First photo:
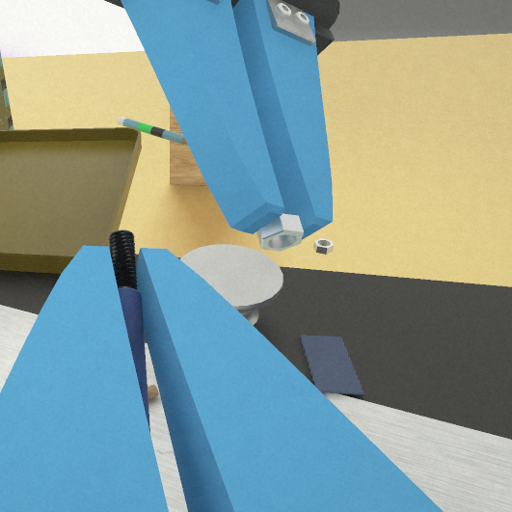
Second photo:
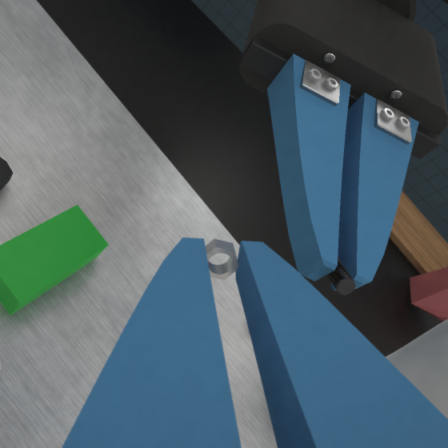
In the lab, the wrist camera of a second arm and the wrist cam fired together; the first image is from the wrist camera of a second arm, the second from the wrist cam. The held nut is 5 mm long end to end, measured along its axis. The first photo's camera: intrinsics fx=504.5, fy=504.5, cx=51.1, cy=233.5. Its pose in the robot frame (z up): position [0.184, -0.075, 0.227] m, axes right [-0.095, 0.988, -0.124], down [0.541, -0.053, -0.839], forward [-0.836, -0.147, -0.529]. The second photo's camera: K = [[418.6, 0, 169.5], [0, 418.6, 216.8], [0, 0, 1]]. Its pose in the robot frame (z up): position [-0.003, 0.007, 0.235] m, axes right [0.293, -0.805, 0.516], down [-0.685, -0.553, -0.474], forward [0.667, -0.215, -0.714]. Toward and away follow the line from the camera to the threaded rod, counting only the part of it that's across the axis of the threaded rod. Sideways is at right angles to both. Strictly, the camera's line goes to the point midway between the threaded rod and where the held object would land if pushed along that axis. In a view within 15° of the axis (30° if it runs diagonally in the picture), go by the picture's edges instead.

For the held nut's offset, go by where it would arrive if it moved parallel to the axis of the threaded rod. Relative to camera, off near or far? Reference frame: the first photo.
Far
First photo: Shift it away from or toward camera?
Toward
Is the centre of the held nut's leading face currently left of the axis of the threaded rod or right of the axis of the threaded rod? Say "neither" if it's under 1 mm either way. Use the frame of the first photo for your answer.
Right
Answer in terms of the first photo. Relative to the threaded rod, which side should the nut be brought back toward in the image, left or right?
Left
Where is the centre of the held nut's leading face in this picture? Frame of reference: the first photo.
[282, 241]
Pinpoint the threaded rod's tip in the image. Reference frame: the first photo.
[121, 235]
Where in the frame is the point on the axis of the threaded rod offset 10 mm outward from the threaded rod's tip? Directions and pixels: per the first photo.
[119, 200]
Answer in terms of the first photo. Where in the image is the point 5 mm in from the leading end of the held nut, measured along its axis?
[277, 224]
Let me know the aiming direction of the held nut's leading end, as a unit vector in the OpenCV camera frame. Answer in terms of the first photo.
[0.01, 0.86, -0.51]
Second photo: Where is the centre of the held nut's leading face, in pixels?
[218, 254]
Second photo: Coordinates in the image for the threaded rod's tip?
[346, 286]
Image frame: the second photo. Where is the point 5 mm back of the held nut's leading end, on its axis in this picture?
[220, 263]
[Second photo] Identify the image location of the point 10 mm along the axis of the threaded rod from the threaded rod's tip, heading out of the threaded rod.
[359, 306]
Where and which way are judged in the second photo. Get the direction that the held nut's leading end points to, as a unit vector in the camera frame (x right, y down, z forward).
[0.00, -0.42, 0.91]
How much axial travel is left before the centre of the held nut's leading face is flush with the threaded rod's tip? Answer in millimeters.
3.5 mm
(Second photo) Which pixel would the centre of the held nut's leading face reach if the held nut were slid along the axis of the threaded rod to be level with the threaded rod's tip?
[217, 249]
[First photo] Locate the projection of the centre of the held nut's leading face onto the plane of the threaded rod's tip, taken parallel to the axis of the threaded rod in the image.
[284, 254]
